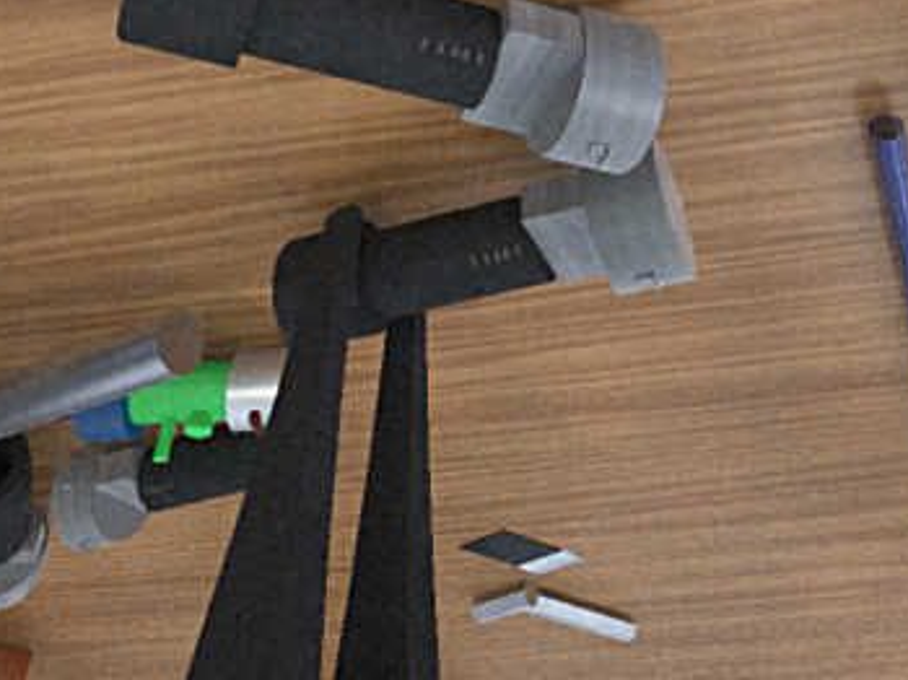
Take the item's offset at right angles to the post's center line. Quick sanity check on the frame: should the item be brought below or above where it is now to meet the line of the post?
Below
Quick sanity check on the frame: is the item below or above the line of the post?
Above
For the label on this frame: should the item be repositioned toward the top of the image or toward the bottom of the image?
Bottom
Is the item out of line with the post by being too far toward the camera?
No
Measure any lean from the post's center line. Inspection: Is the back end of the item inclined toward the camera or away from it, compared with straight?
The back end is inclined 6° away from the camera.
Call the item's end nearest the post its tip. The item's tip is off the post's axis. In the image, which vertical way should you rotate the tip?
Down
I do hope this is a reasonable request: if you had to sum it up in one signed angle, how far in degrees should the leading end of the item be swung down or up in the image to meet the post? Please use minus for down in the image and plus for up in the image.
-5°
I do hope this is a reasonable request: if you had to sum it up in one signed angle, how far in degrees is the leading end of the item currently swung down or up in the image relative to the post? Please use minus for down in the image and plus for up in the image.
+5°
